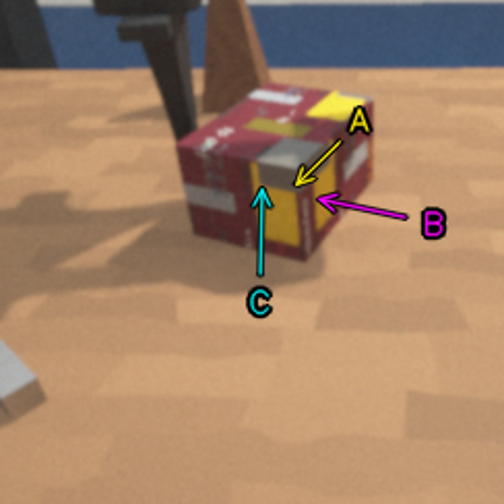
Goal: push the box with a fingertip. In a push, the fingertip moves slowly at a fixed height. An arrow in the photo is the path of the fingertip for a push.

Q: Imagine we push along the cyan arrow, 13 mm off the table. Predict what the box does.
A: It slides, and turns clockwise by about 15° (seen from above).
